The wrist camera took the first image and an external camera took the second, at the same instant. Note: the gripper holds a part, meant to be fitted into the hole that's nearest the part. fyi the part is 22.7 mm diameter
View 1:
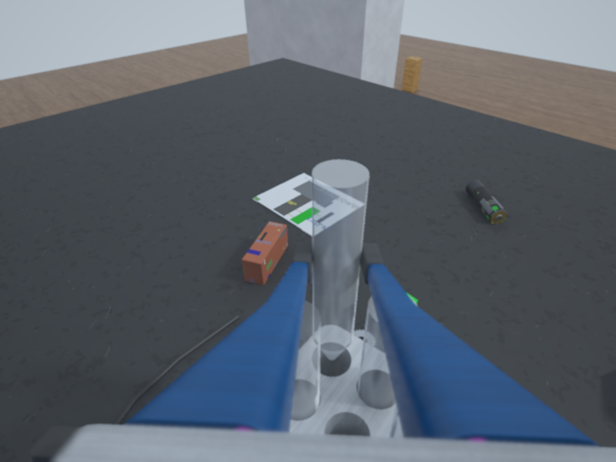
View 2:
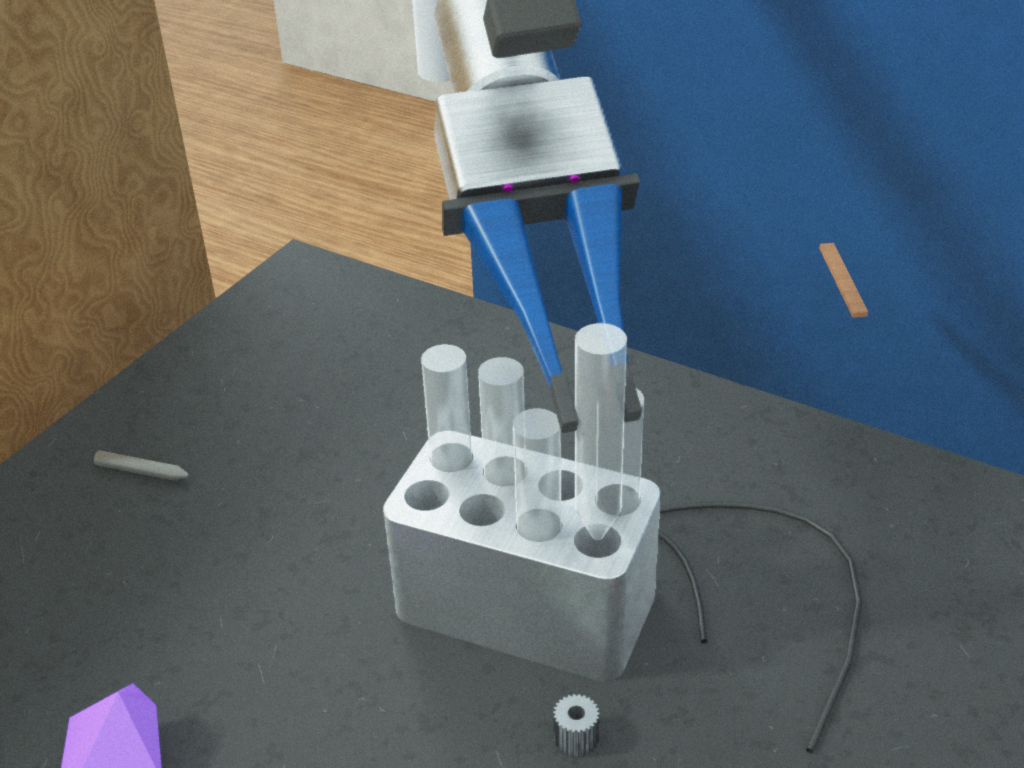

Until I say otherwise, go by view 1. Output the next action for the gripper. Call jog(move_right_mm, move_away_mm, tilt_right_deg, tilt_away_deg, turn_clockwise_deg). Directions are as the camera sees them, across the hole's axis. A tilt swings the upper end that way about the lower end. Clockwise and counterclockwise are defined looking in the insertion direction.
jog(0.0, 0.1, 0, 0, 0)

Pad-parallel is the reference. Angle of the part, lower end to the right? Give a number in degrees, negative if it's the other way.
0

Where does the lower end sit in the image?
[331, 355]

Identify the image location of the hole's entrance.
[331, 358]

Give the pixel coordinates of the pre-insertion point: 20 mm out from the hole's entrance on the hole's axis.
[332, 338]

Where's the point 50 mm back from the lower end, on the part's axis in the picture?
[334, 298]

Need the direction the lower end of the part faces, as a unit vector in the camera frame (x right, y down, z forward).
[0.01, 0.79, 0.61]

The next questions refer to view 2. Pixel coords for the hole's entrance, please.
[597, 540]

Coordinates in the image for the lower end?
[597, 535]

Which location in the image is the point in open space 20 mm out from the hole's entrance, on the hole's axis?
[598, 512]

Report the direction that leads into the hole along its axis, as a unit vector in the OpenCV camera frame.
[0.03, 0.78, 0.63]

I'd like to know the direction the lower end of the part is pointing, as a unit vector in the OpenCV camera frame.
[0.03, 0.78, 0.63]

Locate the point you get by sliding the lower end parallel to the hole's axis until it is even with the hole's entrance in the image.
[597, 540]

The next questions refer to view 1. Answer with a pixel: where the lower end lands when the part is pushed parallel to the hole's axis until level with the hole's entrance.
[331, 359]

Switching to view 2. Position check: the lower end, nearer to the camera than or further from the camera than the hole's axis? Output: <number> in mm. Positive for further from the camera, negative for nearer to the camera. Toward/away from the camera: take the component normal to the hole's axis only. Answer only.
0.1

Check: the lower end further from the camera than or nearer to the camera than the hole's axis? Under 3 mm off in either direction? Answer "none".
none
